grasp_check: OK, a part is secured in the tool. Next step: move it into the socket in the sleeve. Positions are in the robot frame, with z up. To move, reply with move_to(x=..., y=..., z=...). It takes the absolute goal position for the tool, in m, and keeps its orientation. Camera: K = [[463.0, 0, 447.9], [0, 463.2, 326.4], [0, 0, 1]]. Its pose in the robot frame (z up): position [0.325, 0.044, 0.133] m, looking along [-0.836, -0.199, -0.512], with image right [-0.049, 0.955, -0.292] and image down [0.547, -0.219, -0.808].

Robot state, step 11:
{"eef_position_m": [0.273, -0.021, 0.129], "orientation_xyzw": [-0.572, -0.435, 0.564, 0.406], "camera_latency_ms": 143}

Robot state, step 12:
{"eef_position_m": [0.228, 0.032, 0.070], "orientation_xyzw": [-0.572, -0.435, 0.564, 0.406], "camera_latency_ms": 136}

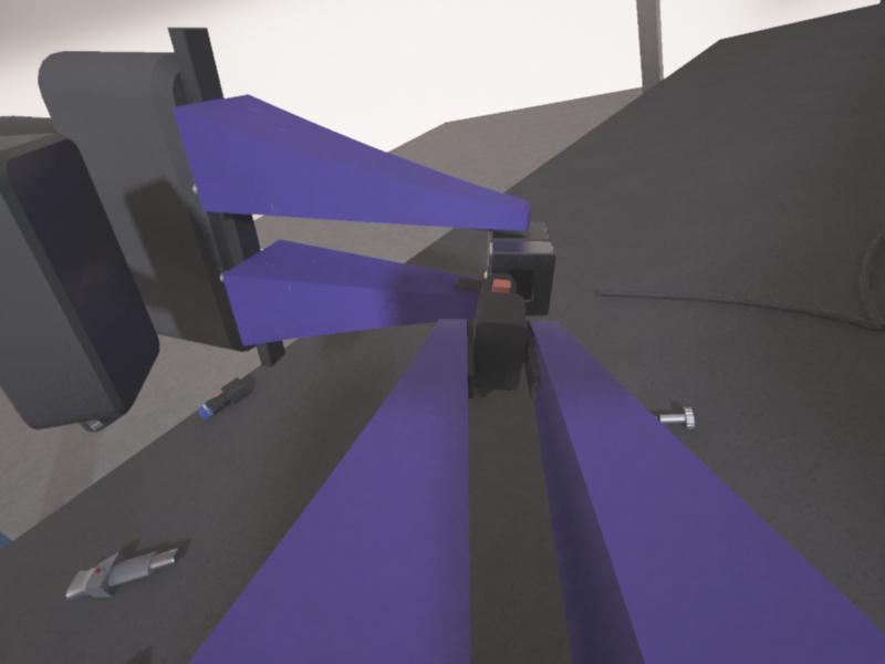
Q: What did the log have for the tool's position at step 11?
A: [0.273, -0.021, 0.129]
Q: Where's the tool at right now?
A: [0.228, 0.032, 0.070]
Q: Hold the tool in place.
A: move_to(x=0.228, y=0.032, z=0.070)
